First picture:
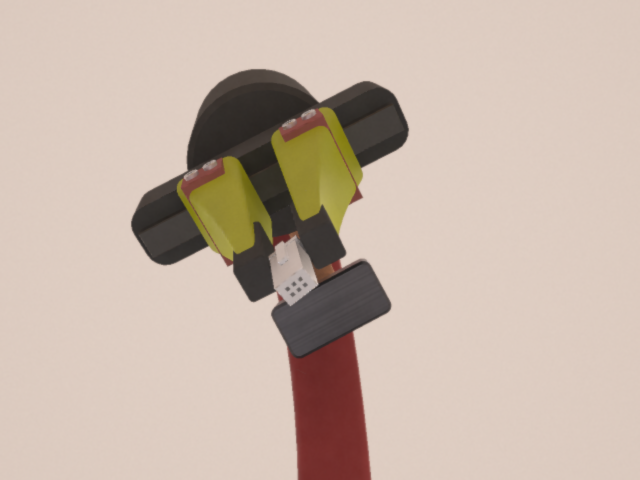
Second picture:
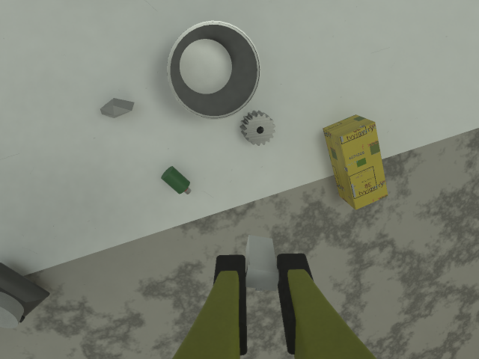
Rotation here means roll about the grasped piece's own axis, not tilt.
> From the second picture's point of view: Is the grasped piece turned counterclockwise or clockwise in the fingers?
clockwise
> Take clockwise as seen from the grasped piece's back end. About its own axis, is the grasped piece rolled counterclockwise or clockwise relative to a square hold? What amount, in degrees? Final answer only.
12° clockwise
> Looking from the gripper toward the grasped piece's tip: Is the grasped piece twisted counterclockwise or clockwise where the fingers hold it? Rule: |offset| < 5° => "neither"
clockwise
